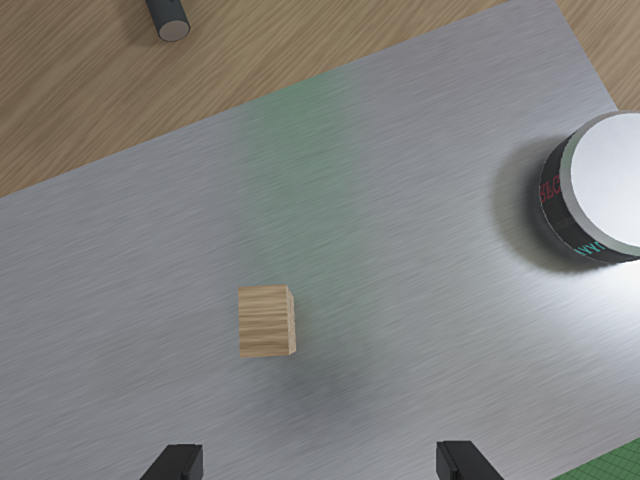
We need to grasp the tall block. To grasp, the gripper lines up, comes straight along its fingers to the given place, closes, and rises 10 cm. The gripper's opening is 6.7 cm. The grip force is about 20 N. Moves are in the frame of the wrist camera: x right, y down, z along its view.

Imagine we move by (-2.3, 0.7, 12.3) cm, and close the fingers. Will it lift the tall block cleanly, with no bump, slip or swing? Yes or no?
No

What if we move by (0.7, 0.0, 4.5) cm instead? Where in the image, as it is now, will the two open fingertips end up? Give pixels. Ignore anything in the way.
(249, 407) and (426, 404)

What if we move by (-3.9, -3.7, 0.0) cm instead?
(66, 330) and (299, 327)

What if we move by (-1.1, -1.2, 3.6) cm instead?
(195, 381) and (381, 378)

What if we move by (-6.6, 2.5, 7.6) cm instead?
(94, 439) and (246, 437)

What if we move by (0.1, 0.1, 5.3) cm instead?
(237, 403) and (407, 400)
